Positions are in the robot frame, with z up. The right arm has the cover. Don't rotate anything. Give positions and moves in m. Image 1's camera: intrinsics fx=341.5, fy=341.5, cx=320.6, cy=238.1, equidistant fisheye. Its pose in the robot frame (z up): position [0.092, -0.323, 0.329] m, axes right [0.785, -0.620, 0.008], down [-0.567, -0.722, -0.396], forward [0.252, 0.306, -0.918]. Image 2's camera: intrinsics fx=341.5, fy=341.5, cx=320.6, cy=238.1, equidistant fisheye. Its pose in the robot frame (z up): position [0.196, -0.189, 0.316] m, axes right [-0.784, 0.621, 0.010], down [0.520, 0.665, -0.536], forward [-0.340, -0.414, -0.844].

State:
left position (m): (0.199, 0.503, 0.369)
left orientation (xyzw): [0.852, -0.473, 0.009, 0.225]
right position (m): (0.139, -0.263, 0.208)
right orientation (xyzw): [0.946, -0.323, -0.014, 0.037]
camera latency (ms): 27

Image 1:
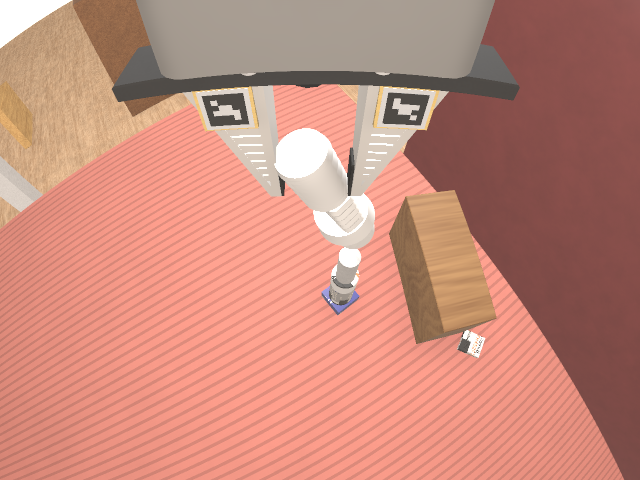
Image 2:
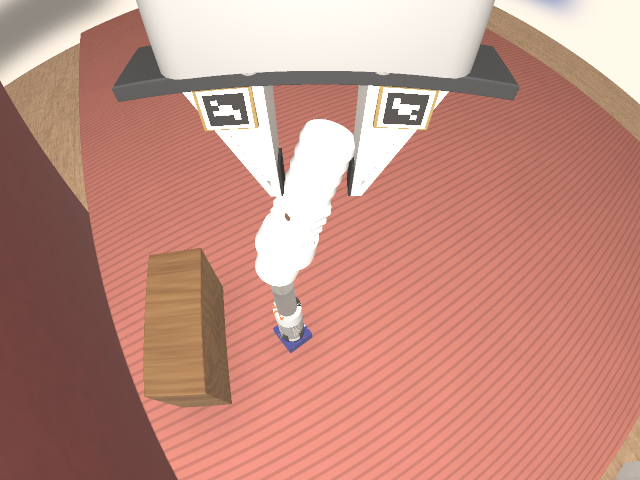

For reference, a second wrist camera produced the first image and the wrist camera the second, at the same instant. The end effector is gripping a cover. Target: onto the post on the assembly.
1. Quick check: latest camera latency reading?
27 ms
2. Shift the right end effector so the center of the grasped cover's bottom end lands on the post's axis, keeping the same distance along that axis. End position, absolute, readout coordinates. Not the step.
(0.136, -0.267, 0.208)
